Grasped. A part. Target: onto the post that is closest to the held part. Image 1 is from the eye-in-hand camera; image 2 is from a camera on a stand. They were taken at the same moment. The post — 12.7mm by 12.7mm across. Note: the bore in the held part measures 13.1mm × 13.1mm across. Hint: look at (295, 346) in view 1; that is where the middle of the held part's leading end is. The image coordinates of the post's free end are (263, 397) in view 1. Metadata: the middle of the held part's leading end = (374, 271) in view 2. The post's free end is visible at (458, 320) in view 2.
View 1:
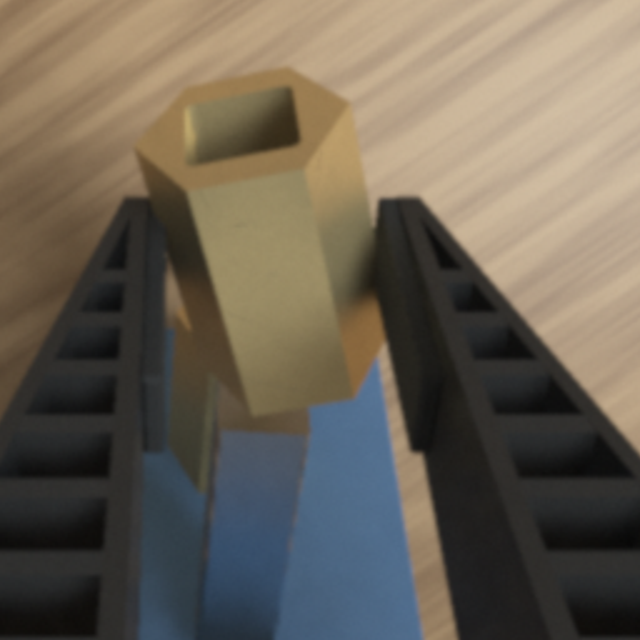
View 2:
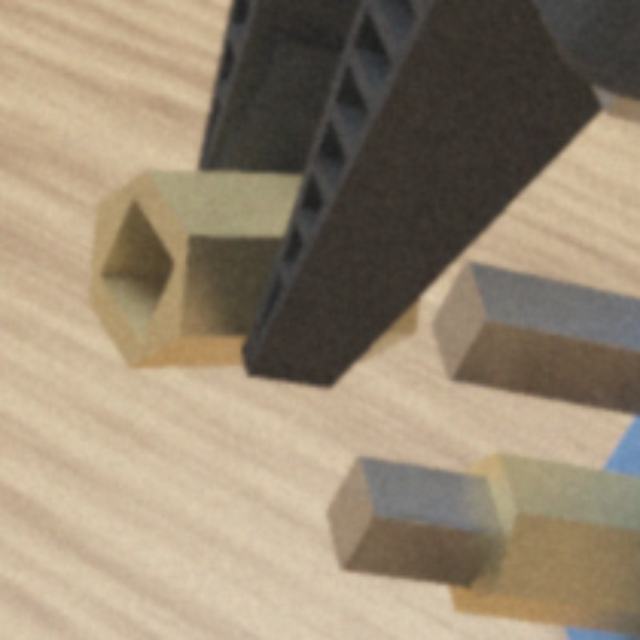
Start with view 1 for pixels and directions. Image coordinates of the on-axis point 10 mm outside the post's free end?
(270, 346)
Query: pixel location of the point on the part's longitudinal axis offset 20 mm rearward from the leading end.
(266, 229)
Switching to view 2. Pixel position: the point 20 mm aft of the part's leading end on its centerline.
(245, 270)
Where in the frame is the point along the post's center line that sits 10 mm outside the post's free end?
(391, 306)
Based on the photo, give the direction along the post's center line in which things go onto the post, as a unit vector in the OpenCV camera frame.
[0.80, 0.17, 0.58]
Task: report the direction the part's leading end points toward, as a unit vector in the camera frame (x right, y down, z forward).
[0.67, -0.03, 0.74]
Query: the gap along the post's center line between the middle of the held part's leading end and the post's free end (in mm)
13.2 mm
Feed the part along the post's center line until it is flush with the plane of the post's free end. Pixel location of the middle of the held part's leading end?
(462, 290)
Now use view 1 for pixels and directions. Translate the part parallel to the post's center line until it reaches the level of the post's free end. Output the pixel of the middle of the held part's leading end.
(285, 415)
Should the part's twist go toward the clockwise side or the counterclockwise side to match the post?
clockwise
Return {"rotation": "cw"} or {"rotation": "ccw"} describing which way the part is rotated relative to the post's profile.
{"rotation": "ccw"}
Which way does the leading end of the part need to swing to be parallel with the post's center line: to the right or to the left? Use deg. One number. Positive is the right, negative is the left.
-16
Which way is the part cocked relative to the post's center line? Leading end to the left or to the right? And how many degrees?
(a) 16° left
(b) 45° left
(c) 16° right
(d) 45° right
c
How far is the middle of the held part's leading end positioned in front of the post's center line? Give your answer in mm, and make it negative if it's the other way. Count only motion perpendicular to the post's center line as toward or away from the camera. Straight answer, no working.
2.6
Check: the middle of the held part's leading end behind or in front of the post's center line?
in front
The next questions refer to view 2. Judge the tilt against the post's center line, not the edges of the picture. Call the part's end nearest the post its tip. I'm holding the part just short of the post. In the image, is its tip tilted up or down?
Up
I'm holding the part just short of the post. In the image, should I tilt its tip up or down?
Down
